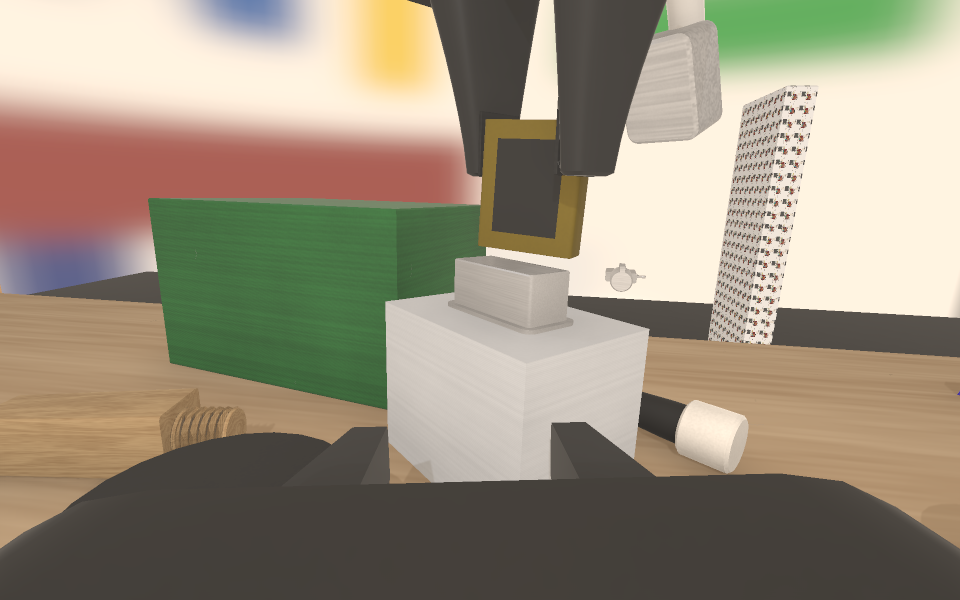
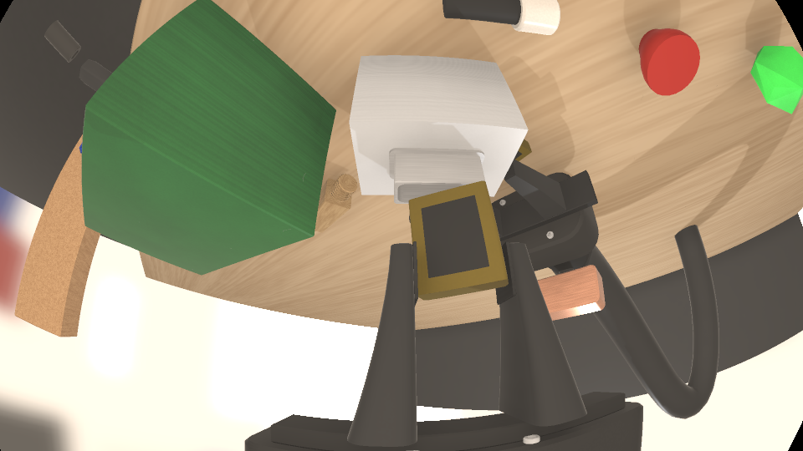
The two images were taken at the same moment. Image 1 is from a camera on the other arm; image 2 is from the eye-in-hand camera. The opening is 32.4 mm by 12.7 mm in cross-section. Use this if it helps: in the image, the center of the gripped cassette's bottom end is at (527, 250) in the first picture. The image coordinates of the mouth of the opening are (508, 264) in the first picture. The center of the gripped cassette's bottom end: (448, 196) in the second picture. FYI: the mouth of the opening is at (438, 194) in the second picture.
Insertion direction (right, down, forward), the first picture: [-0.03, 0.97, 0.23]
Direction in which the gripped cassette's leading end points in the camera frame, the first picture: [-0.06, 0.96, 0.27]
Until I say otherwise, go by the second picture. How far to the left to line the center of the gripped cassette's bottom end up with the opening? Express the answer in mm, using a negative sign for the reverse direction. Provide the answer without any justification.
+3.6
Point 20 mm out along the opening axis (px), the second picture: (443, 240)
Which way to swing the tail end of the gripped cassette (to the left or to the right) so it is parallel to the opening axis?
Left
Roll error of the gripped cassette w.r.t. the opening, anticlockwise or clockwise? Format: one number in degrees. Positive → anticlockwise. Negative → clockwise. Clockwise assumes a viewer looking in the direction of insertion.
+24
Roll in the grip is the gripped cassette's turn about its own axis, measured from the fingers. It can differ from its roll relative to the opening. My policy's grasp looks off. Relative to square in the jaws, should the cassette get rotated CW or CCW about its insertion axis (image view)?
CW
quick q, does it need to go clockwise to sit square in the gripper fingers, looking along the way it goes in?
yes
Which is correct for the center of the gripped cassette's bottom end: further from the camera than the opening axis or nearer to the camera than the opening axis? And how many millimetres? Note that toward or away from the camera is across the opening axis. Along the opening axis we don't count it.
Nearer, 4.0 mm
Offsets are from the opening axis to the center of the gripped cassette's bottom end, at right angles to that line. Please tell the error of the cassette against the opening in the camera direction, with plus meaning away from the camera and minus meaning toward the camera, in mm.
-4.0 mm
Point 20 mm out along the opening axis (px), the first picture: (511, 195)
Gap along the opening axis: 4.3 mm
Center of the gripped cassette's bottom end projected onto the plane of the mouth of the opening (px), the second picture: (447, 187)
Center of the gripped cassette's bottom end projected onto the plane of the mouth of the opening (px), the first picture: (526, 264)
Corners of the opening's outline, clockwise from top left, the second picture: (397, 184), (482, 185), (474, 203), (397, 202)
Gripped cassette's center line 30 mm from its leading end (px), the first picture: (536, 144)
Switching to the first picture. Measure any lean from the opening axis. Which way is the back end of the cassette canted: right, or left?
It's canted right.
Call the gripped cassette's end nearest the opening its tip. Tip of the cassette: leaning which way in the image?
Left
